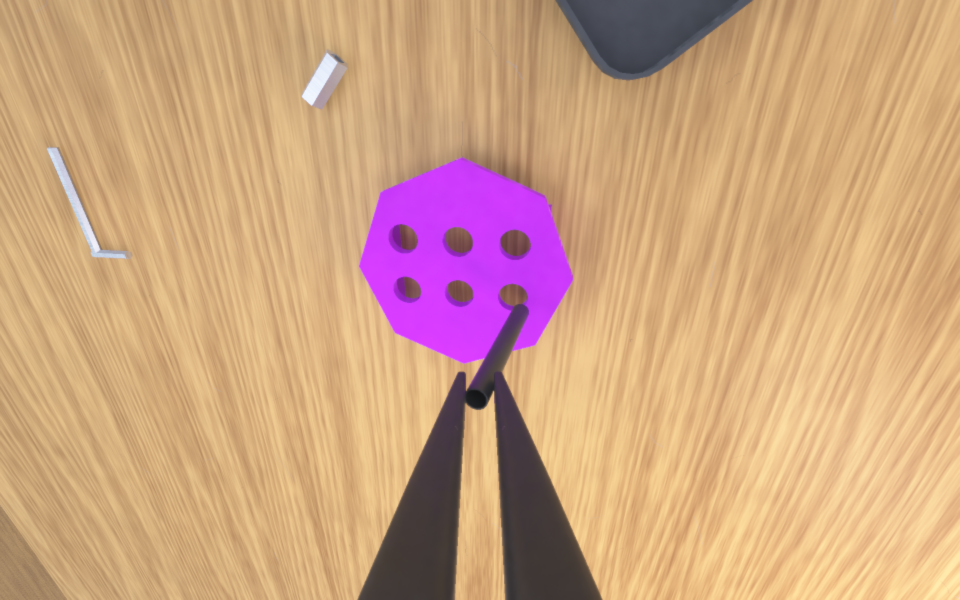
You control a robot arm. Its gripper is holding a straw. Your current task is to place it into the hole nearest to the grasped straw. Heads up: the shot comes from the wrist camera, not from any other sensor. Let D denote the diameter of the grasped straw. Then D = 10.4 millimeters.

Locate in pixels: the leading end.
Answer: (520, 311)
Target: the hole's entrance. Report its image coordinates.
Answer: (512, 297)
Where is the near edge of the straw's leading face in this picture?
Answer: (522, 304)
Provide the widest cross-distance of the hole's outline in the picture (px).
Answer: 30
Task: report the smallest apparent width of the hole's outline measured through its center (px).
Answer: 27
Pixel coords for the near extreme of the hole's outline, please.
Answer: (515, 284)
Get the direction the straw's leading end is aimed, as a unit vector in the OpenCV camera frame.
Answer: [0.28, -0.36, 0.89]
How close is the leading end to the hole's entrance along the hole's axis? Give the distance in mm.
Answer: 12.3 mm
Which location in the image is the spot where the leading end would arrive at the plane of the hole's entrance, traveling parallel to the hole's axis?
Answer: (522, 302)
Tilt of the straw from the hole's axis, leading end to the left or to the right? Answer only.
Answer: Right
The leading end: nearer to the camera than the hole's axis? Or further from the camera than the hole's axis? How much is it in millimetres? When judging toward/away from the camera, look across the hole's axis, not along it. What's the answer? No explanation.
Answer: 2.3 mm further
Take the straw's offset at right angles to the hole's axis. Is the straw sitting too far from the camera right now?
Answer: Yes
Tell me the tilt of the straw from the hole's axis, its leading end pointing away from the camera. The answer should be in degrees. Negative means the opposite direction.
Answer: 3
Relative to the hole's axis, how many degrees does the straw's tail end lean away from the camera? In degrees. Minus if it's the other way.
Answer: -3
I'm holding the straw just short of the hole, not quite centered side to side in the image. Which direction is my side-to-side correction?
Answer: Leftward.
